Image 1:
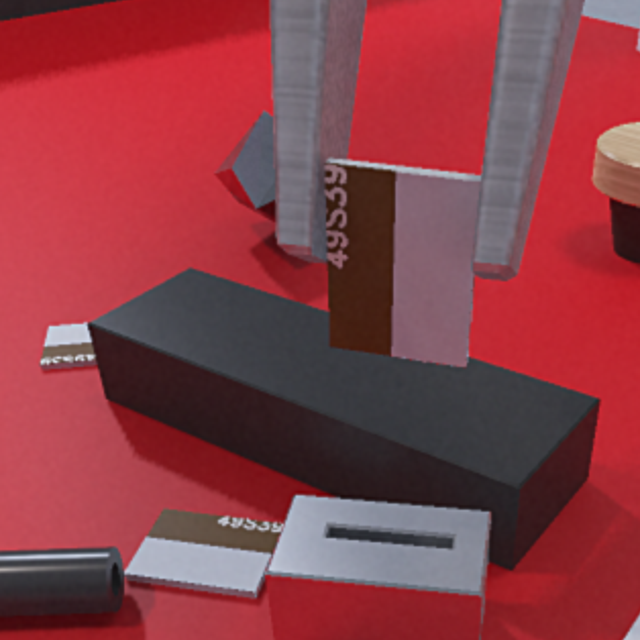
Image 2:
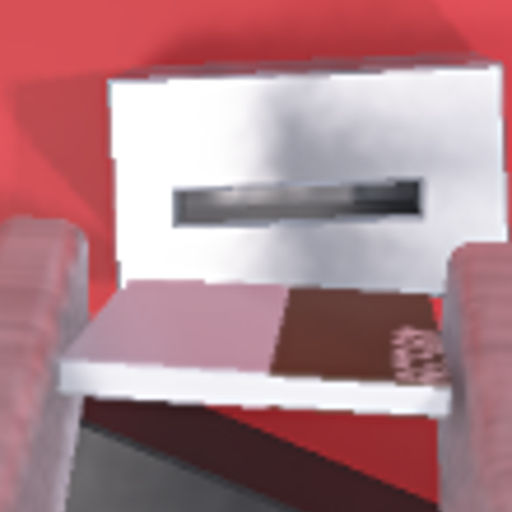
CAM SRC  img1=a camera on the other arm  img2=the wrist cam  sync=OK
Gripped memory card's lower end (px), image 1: [398, 354]
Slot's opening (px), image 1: [389, 535]
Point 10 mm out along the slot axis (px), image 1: [388, 496]
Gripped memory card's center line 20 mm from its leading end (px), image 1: [401, 244]
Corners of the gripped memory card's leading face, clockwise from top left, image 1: [333, 341], [467, 361], [465, 368], [329, 347]
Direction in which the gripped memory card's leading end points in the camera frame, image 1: [-0.02, 0.74, 0.67]
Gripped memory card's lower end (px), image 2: [278, 297]
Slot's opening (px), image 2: [298, 203]
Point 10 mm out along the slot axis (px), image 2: [298, 217]
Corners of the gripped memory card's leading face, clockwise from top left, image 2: [130, 275], [429, 293], [428, 319], [129, 301]
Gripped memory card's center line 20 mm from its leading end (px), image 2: [264, 349]
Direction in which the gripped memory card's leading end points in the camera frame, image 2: [0.05, 0.01, 1.00]
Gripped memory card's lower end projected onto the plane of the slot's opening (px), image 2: [283, 225]
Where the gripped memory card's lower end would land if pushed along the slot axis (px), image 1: [399, 529]
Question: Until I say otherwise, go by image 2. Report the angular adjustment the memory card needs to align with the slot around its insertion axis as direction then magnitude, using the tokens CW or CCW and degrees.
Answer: CCW 5.5
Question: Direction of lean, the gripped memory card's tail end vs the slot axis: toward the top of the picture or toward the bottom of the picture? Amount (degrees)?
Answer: Up, 0.8°
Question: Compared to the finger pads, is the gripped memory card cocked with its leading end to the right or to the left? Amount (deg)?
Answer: Right, 2.2°
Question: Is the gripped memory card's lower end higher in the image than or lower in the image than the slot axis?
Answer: Lower
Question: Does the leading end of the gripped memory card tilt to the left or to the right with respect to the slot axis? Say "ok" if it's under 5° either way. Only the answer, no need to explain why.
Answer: ok
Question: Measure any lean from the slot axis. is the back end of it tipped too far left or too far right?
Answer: left
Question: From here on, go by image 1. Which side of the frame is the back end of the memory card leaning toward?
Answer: Right
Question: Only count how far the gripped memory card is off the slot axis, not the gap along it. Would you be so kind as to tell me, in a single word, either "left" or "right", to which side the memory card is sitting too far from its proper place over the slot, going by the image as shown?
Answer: right
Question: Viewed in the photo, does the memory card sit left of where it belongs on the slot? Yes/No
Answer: No
